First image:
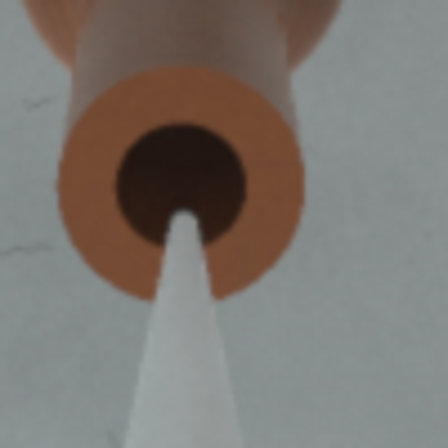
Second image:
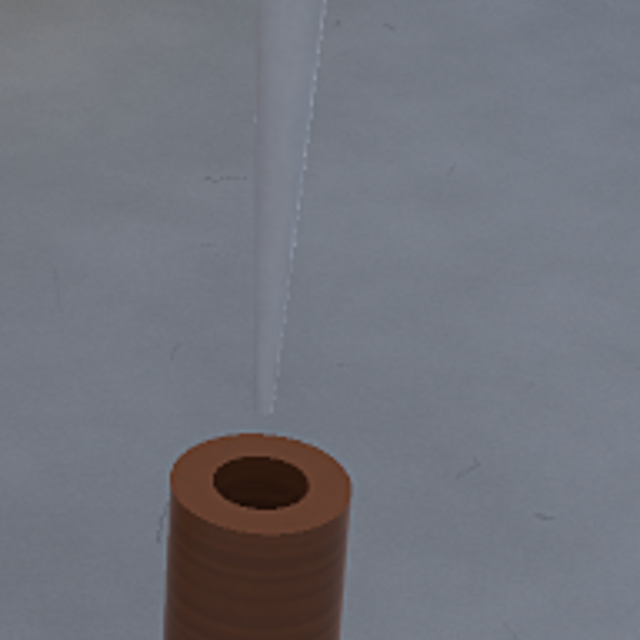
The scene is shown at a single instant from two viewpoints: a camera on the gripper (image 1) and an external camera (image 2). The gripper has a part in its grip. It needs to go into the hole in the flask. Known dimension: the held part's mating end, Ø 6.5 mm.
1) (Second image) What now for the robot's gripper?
It's lined up and straight, so slide it straight in.
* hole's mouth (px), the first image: (181, 186)
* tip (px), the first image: (184, 224)
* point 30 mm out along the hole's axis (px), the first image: (180, 379)
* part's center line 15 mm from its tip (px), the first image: (184, 318)
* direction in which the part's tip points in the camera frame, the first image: [0.00, -0.18, 0.98]
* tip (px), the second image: (263, 409)
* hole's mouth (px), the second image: (260, 482)
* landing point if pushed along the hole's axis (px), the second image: (259, 480)
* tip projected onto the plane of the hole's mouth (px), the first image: (184, 190)
